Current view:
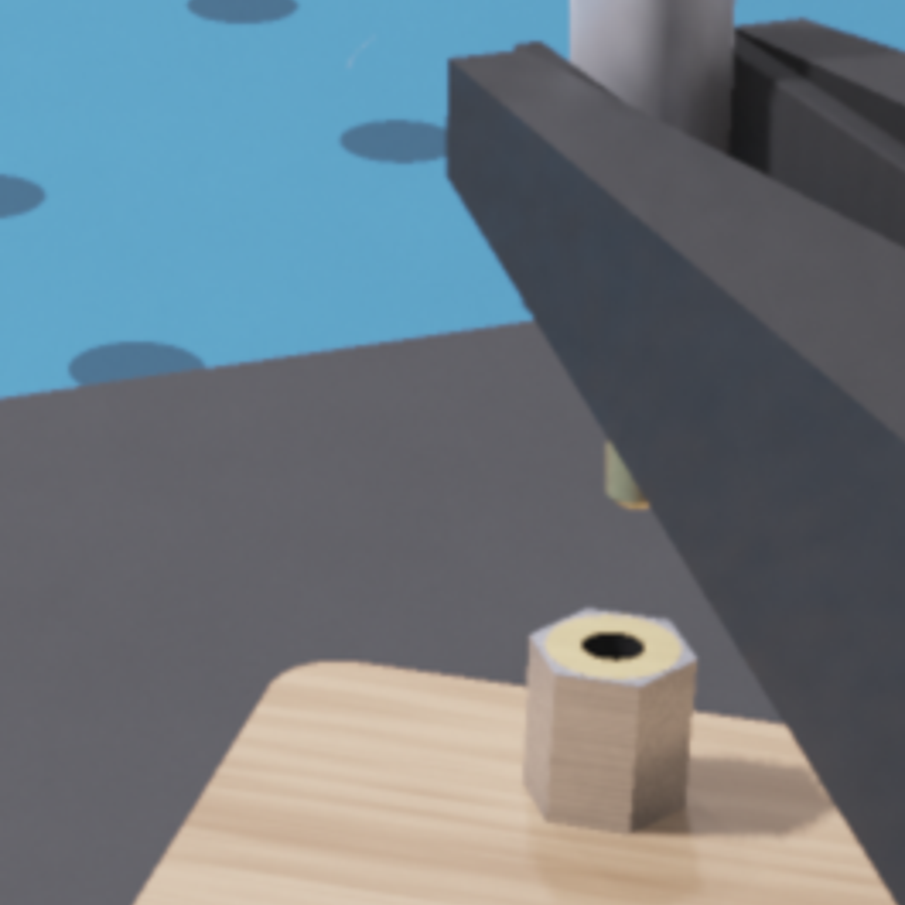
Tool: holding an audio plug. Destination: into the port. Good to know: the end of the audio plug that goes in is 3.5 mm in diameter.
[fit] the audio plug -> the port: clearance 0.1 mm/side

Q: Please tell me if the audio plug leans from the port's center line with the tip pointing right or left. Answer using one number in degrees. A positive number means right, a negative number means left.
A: 2
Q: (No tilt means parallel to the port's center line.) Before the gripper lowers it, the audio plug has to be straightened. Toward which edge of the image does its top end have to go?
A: Right
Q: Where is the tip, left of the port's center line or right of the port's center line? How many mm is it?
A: 0.8 mm right
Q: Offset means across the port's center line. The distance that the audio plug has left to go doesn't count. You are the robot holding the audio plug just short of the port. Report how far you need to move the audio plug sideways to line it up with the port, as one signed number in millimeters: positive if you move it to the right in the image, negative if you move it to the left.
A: -0.8 mm
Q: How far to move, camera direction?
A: 1.3 mm away from the camera.
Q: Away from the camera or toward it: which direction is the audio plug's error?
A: Toward the camera.
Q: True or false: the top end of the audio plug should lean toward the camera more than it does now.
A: True
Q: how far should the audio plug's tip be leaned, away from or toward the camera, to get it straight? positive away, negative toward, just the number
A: +2°
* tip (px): x=637, y=499
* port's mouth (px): x=613, y=647
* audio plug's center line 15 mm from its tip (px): x=645, y=241
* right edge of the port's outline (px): x=646, y=649
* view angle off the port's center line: 63 deg
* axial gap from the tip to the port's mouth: 9.9 mm
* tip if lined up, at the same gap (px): x=623, y=489
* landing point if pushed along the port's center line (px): x=626, y=658
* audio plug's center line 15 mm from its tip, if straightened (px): x=654, y=245
